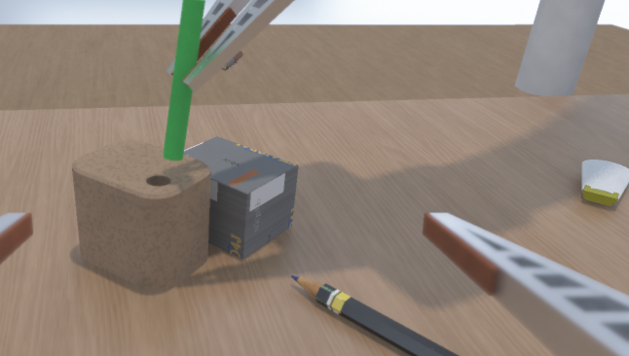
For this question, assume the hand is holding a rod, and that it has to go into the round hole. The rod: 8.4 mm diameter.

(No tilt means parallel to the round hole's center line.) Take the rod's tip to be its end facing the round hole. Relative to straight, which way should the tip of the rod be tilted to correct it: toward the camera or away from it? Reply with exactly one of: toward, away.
away

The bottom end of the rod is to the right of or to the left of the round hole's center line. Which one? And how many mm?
Right, 6.0 mm

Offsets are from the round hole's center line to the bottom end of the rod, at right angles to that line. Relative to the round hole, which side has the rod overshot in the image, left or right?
Right
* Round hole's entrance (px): x=158, y=180
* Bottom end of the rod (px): x=172, y=157
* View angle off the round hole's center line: 63°
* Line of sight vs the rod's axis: 71°
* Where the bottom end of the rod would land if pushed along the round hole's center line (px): x=173, y=179
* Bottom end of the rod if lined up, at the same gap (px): x=158, y=157
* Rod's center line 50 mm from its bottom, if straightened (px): x=172, y=34
